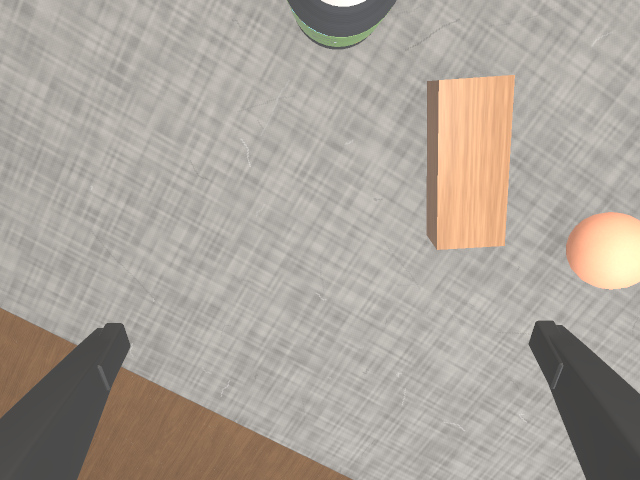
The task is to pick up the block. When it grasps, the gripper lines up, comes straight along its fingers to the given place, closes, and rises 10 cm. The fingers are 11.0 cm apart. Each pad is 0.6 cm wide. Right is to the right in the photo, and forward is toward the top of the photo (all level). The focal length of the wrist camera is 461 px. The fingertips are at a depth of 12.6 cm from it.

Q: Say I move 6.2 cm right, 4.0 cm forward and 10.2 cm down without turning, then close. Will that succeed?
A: Yes.

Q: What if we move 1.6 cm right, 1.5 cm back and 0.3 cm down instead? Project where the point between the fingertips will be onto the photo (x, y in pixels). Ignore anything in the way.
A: [384, 376]

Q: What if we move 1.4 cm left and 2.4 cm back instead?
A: [277, 406]

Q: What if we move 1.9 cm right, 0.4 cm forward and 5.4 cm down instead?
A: [376, 253]

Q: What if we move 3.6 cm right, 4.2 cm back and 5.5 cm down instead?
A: [414, 358]

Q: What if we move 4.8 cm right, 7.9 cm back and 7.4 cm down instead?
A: [428, 403]

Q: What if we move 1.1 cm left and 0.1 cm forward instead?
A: [286, 330]
